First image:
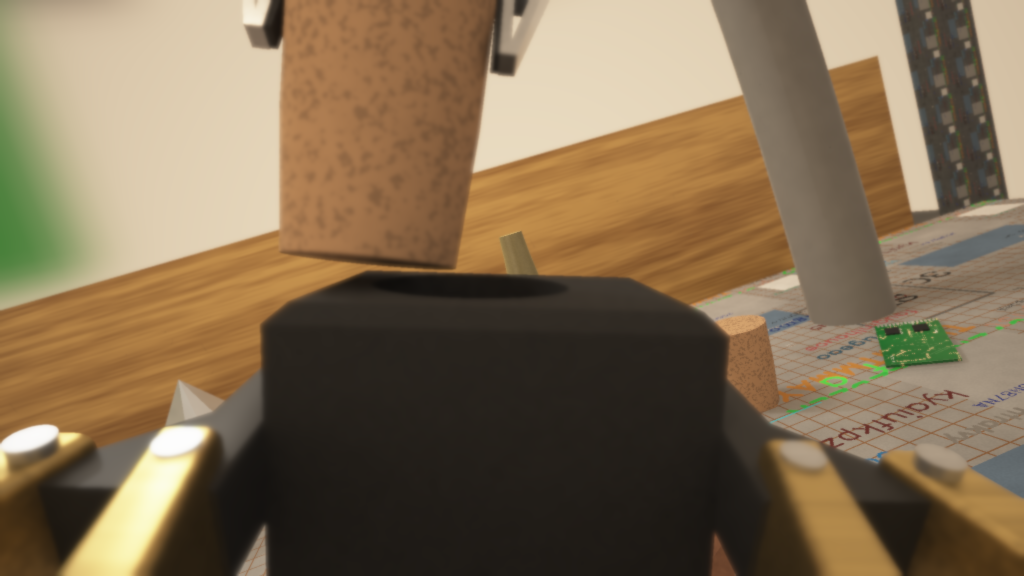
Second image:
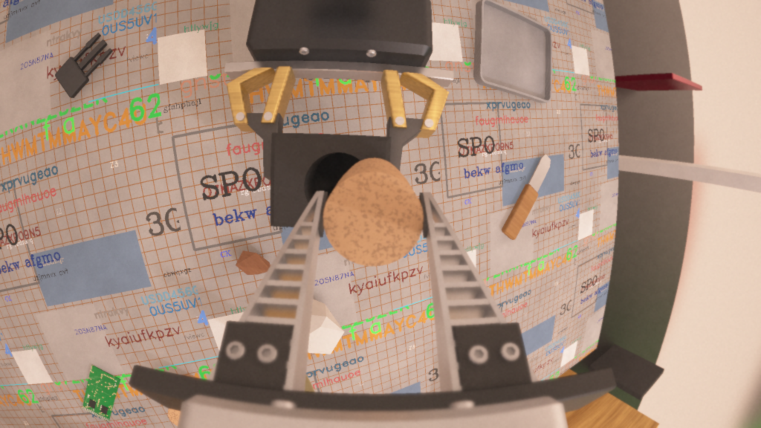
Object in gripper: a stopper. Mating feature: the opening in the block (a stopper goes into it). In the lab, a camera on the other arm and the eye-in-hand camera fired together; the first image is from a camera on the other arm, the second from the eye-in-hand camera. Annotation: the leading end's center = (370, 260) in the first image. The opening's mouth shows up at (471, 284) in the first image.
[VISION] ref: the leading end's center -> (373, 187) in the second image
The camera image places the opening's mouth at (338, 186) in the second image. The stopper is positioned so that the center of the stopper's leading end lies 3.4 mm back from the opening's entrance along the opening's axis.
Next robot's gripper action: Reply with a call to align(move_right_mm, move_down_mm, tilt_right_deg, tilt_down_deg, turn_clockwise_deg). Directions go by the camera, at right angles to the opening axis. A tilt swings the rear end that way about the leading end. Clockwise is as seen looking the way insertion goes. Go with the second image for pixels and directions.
align(-16.2, -0.3, 4, -8, 0)
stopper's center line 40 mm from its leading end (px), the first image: (393, 17)
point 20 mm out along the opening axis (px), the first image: (474, 159)
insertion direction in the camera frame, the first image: [-0.03, 0.99, 0.12]
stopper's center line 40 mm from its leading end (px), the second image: (373, 216)
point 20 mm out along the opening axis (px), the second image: (336, 191)
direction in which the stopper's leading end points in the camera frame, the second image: [-0.02, -0.32, 0.95]
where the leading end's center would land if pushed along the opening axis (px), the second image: (373, 187)
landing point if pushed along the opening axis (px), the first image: (370, 282)
